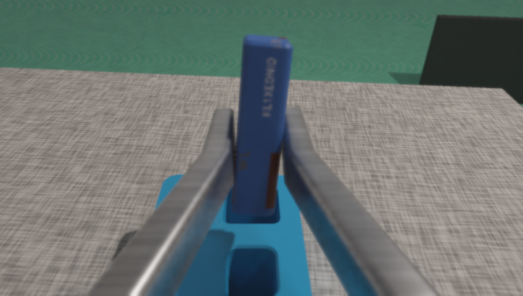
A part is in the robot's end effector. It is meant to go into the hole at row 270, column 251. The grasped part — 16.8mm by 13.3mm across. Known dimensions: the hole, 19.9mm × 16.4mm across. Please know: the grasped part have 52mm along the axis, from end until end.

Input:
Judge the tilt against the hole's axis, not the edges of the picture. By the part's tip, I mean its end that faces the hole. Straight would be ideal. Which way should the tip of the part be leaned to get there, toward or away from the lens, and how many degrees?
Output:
Away from the lens, 11°
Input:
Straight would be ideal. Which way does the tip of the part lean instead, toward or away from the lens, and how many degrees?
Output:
Toward the lens, 11°
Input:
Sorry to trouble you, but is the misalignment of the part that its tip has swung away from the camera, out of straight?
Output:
No
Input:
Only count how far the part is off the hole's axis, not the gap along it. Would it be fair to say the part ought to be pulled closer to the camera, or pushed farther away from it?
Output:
pulled
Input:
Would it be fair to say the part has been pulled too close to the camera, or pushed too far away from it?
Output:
pushed
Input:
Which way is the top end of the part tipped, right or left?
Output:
It's tipped right.
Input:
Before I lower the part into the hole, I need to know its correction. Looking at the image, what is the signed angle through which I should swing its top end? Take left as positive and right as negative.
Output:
4°
